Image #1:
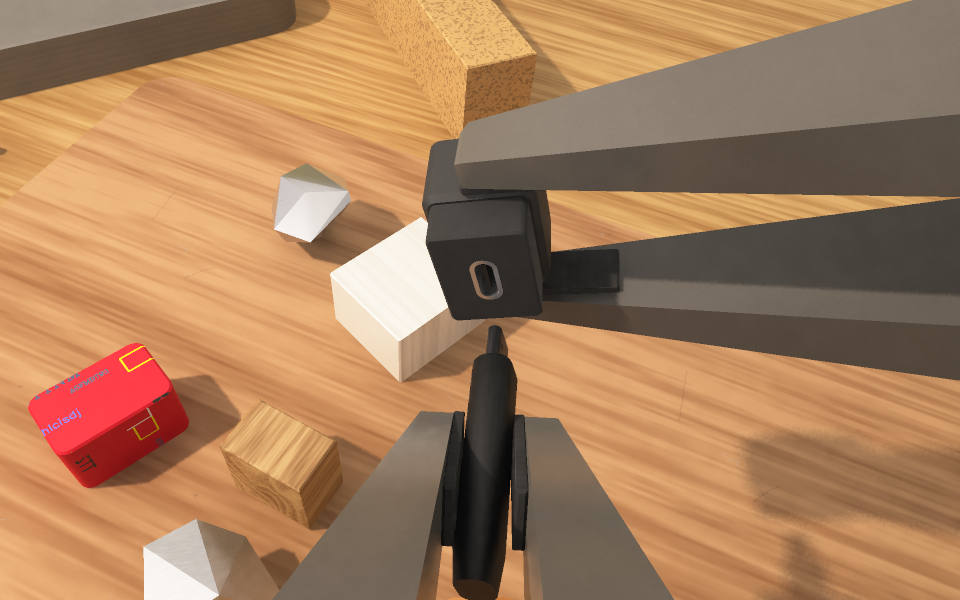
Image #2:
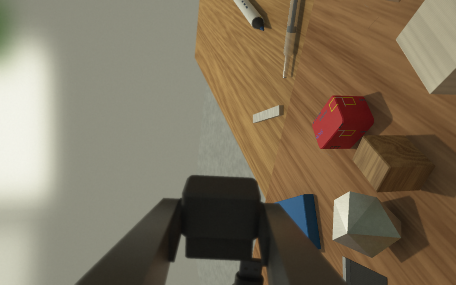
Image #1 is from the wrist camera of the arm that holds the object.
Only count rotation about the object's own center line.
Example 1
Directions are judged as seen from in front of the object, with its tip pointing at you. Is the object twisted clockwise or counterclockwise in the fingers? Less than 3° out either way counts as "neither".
clockwise
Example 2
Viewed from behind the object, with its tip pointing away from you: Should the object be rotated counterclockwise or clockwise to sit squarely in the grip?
clockwise
